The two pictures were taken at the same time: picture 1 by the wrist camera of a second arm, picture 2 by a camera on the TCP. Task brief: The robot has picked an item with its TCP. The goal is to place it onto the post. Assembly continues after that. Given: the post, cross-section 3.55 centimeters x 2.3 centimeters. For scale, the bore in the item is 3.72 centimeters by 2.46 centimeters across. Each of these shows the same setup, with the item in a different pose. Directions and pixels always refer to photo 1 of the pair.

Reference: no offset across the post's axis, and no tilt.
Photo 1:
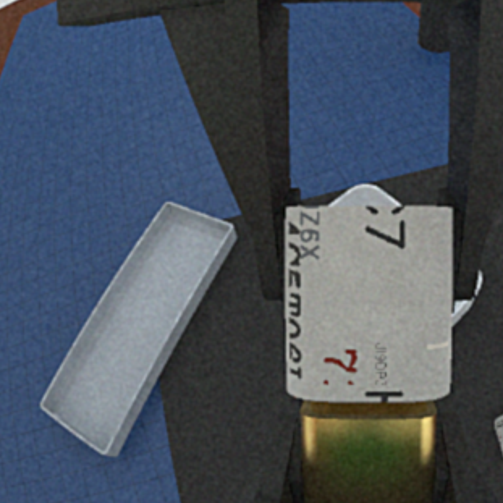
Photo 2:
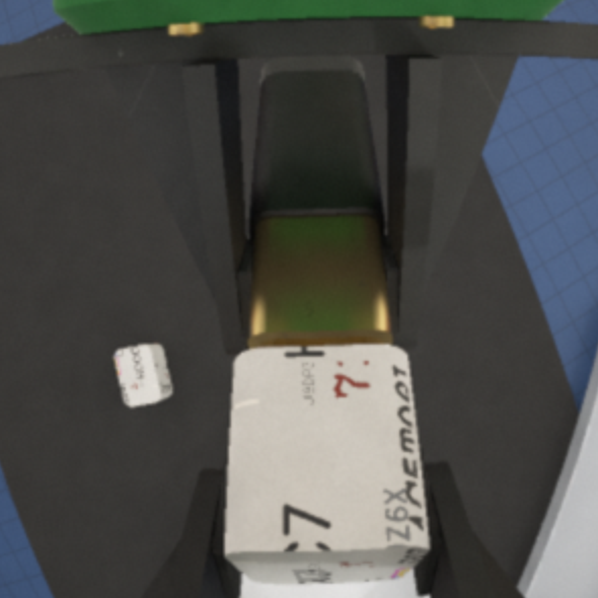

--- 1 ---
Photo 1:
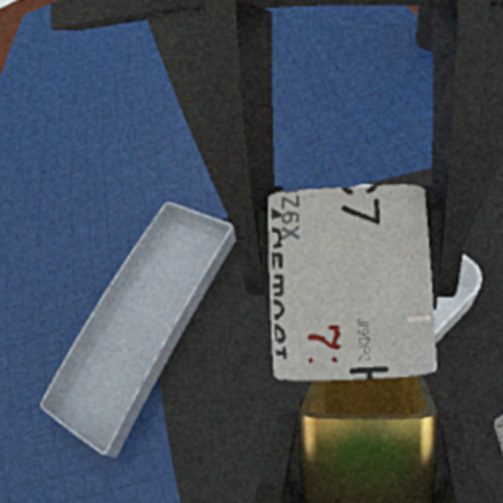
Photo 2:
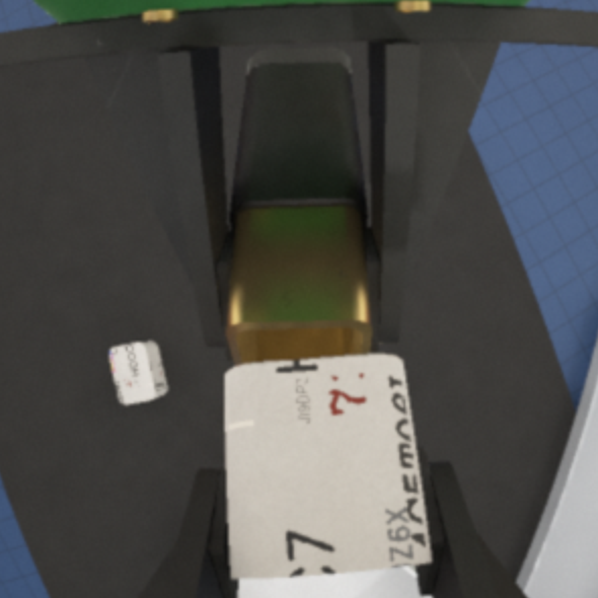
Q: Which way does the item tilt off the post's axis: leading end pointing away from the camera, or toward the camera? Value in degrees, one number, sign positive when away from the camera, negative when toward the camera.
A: -8
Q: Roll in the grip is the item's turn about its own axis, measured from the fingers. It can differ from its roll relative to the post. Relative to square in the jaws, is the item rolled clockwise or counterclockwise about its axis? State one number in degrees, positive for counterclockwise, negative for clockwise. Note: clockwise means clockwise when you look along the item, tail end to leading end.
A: 0
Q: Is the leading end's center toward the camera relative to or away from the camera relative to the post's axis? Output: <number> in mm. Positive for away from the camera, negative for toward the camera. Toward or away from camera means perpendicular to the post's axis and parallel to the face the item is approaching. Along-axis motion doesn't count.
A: 0
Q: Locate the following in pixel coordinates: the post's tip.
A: [368, 385]

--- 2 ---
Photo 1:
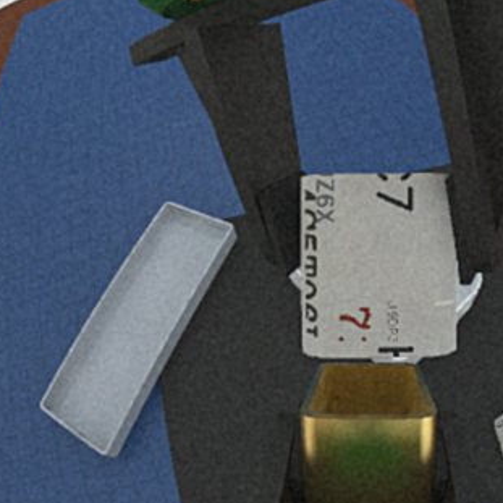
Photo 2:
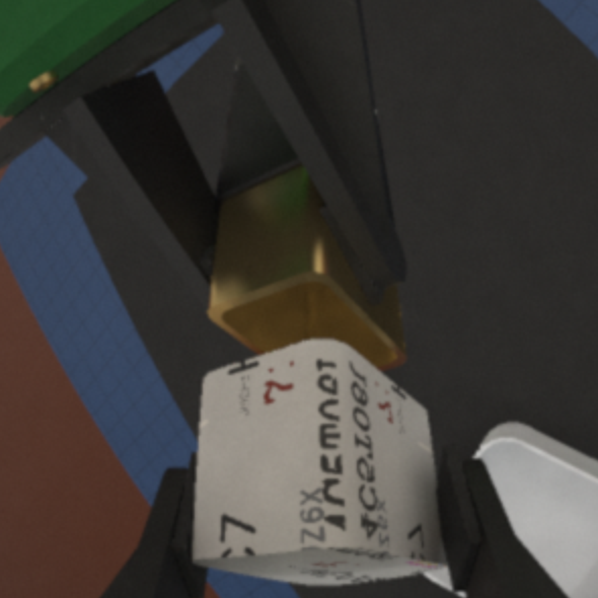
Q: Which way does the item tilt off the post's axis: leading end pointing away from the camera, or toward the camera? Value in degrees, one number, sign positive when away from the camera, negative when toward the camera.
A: 0
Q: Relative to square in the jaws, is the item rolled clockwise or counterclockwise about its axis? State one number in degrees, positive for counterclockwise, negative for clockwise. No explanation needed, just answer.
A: 30
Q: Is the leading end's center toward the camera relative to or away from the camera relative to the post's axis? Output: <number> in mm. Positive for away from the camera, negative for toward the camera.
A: 5
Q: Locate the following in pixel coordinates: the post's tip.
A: [368, 385]

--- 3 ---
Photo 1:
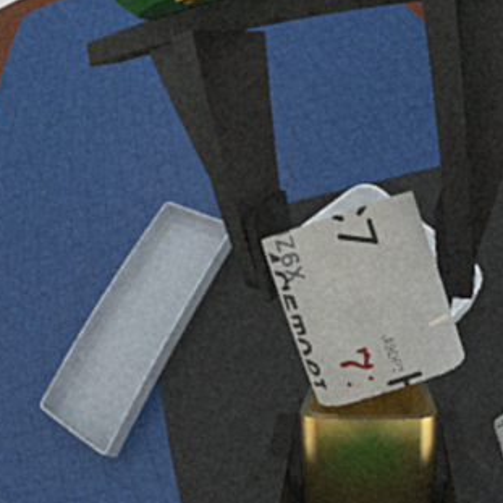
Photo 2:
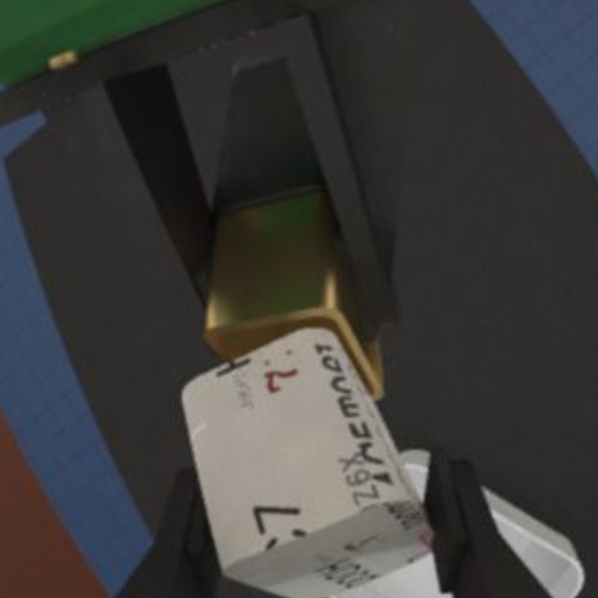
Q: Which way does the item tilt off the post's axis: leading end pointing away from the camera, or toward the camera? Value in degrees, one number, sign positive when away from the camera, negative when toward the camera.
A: 3
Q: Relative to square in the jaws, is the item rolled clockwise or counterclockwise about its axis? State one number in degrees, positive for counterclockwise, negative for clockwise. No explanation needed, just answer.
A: 18
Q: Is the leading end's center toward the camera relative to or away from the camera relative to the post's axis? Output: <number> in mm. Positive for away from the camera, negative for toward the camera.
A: 5
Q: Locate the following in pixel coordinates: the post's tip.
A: [368, 385]

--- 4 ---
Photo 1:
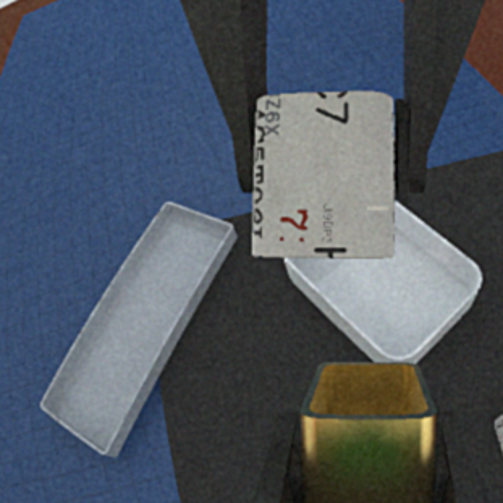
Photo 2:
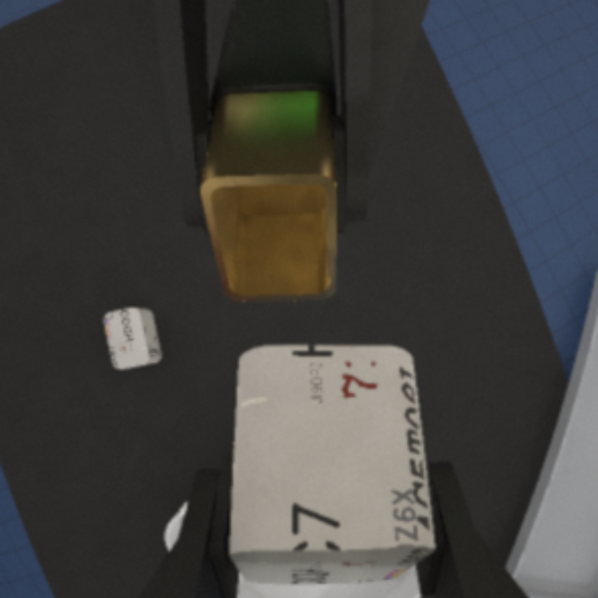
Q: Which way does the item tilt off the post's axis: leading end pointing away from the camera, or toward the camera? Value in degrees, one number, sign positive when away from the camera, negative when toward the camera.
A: 0
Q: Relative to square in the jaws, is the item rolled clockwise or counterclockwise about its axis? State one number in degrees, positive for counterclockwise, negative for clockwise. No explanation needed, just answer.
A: -4
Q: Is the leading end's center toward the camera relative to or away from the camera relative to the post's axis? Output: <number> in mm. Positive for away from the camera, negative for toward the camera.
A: 13
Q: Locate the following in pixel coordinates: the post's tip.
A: [368, 385]

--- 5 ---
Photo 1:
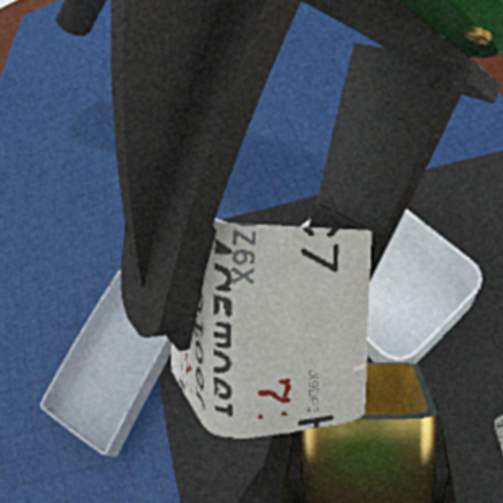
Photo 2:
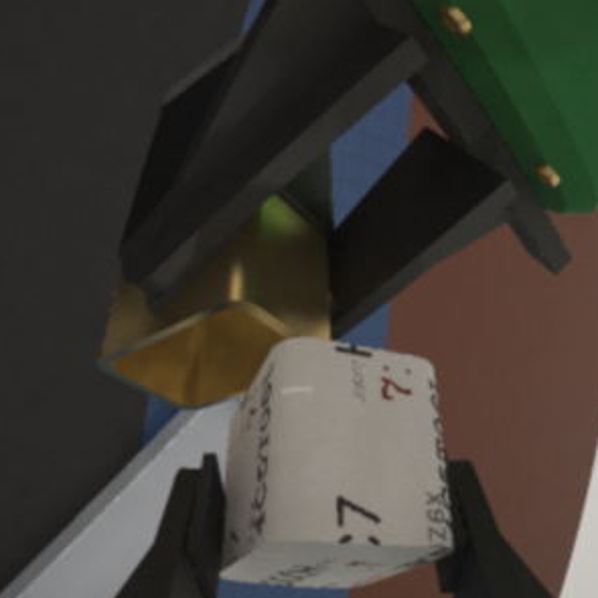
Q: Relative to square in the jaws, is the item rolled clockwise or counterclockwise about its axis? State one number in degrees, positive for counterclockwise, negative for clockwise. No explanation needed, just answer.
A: -21
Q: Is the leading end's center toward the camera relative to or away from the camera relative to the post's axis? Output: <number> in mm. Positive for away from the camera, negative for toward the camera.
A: -5
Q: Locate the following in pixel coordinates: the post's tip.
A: [368, 385]
